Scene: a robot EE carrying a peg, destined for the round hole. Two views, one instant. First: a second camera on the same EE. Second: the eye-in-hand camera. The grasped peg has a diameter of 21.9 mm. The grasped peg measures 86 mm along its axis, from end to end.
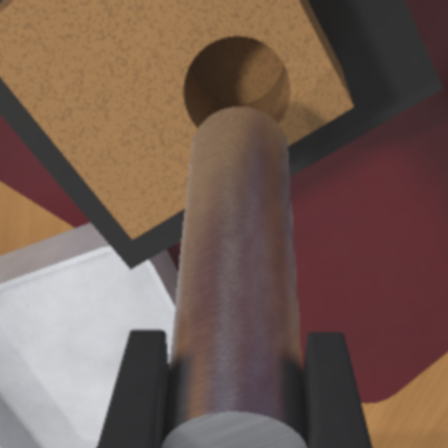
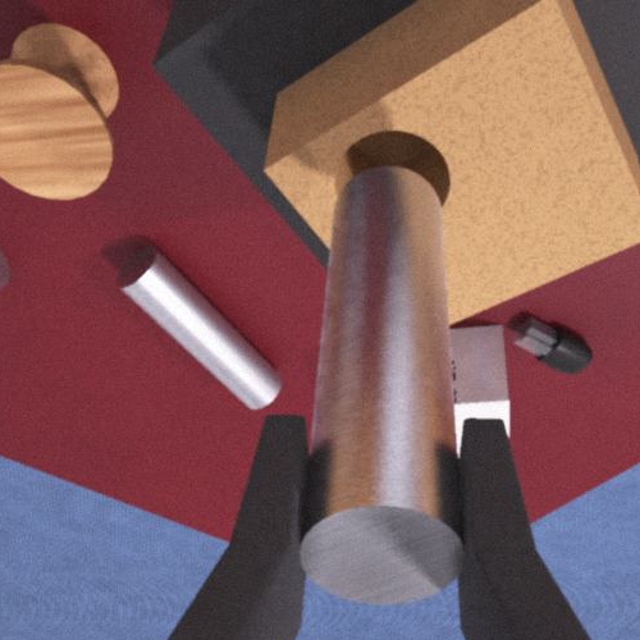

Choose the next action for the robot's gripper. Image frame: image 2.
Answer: Tilt the peg's tail end 7 degrees farther from the camera, pivoting on its tip. Move the peg 6.1 mm farther from the camera. Then guide it straight in.
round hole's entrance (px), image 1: (236, 93)
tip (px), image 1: (239, 153)
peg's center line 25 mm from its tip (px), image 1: (238, 218)
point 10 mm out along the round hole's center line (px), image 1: (236, 109)
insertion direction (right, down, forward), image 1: [0.02, -0.67, 0.74]
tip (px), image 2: (387, 217)
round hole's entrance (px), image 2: (392, 184)
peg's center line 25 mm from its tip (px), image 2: (386, 290)
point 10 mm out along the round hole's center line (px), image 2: (391, 212)
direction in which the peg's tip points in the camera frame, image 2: [0.03, -0.75, 0.66]
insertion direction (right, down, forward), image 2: [0.04, -0.82, 0.57]
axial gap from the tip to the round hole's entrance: 20.1 mm
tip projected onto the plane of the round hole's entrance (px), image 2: (389, 159)
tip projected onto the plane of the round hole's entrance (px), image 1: (239, 119)
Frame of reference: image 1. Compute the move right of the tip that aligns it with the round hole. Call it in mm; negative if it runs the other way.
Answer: -0.6
